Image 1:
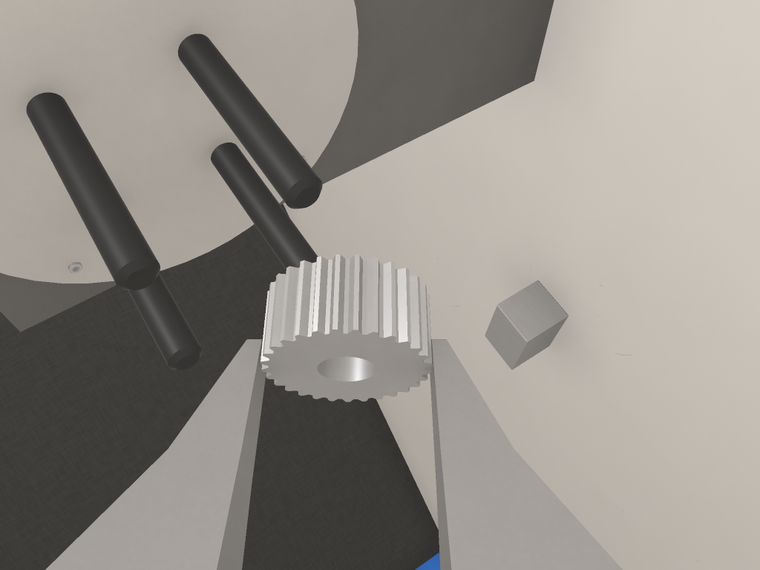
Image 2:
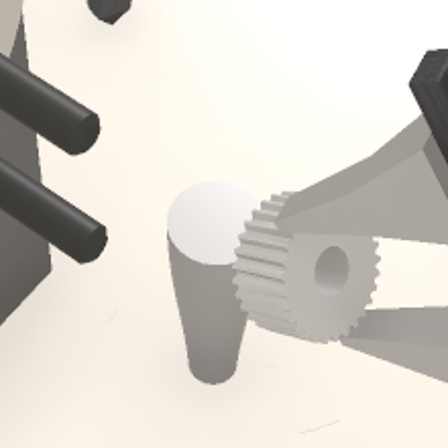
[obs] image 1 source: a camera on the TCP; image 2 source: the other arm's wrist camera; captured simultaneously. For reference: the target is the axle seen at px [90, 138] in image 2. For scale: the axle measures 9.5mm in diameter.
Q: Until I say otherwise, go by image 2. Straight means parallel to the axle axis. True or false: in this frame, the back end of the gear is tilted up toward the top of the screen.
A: True
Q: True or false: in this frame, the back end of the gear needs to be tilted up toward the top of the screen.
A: False
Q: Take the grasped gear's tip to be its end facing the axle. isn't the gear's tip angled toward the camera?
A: no
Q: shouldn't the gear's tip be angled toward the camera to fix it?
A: yes
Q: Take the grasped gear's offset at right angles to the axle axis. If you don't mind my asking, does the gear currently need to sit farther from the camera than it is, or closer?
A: closer
